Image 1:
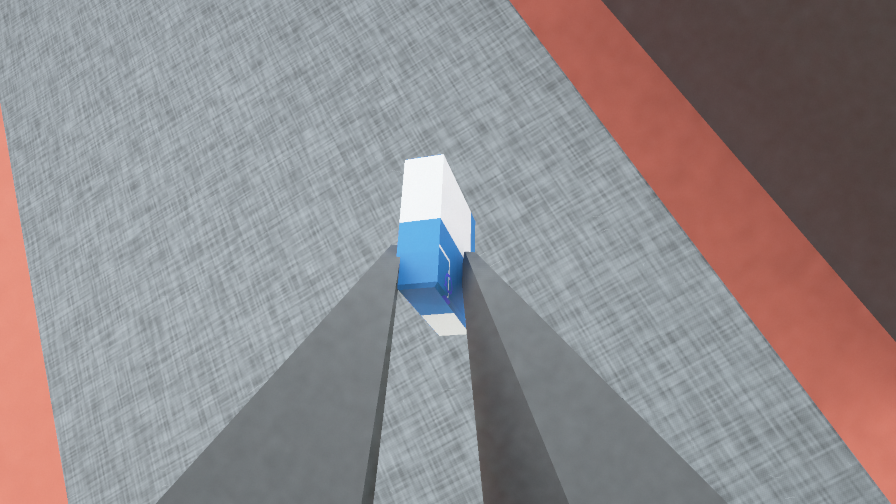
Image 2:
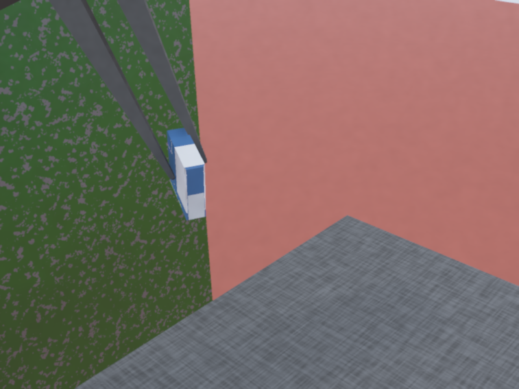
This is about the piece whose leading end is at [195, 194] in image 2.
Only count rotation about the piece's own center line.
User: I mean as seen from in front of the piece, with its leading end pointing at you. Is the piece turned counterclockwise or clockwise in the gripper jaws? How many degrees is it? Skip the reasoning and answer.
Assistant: 22° clockwise
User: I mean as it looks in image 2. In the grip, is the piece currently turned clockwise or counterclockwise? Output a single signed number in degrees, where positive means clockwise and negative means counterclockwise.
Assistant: 22
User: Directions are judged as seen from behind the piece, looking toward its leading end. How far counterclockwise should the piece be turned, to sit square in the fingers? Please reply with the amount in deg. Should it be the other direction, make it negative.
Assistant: -22
